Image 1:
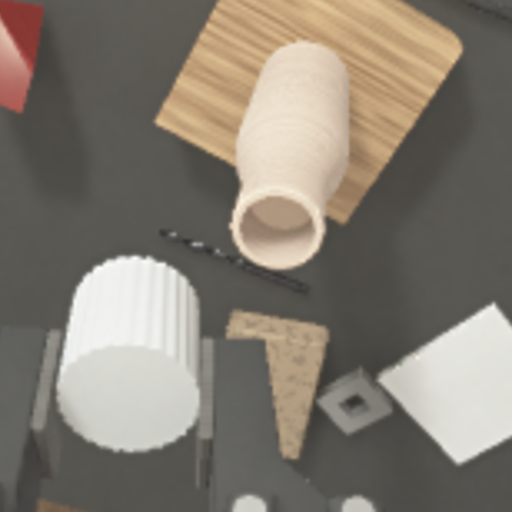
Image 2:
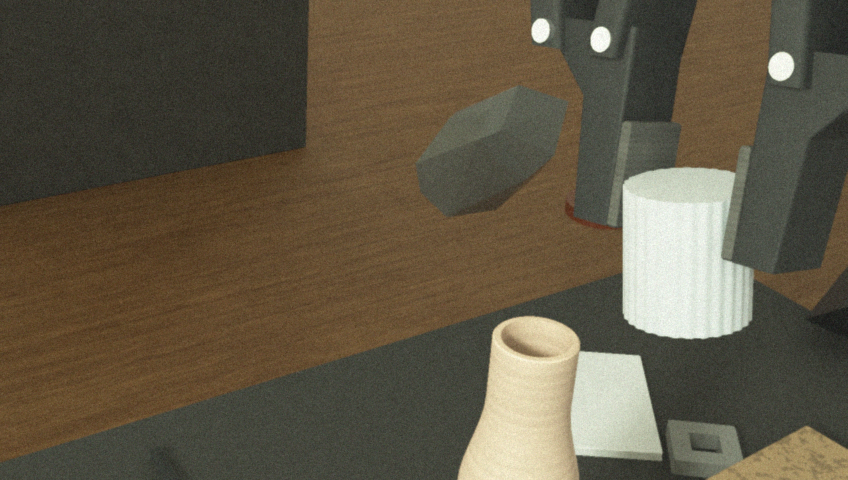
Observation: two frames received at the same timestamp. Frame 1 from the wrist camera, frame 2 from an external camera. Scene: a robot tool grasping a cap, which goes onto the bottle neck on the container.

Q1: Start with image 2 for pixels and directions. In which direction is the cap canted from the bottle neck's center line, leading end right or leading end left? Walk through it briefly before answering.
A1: Leading end at [686, 313]
20 mm back along its center line: [688, 212]
If it were straight, that would be at [704, 218]
The difference has a component of 16.3 px left
At about 5.63 px/mm, that's 16.3 / 5.63 = 2.9 mm
Its rear end leans asin(2.9 / 20) = 8° that way, so its leading end points right
Final answer: right
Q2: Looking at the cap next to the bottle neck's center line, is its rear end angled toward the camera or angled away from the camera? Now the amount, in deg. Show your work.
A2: If it were straight, the cap would be seen about 61° from end-on
It's seen about 68° from end-on
Its rear end leans 68 - 61 = 7° away from the camera, so its leading end points toward the camera
Final answer: 7° away
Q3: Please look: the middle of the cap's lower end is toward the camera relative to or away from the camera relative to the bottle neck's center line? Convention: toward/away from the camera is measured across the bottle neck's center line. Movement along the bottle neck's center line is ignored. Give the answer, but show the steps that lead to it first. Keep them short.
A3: Image 2: leading end at [686, 313], bottle neck at [536, 338]
Image 1: leading end at [136, 310], bottle neck at [277, 230]
Let g be the gap along the axis, d the offset away from image 2's camera, and s the offset to the right in image 2
s ≈ 27.6 mm
In image 2 it looks 8.2 mm out along the axis: 0.86 g + 0.51 d - 0.03 s = 8.2
In image 1 it looks -23.1 mm across the axis (right is positive): 0.65 d - 0.76 s = -23.1
Solving: g = 12.4 mm, d = -3.3 mm
Final answer: toward
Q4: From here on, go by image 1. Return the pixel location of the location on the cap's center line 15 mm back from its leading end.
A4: [131, 360]
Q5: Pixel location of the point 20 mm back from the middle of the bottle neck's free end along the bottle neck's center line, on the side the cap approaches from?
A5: [266, 286]
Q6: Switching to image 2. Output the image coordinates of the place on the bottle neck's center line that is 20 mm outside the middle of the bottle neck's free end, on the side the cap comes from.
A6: [547, 248]
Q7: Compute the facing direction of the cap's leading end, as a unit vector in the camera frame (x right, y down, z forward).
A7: [0.05, 0.95, 0.31]
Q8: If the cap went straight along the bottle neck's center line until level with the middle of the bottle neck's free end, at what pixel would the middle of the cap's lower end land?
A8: [676, 369]
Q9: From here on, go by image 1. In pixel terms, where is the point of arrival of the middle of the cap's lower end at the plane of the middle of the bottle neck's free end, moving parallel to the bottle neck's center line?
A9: [151, 275]
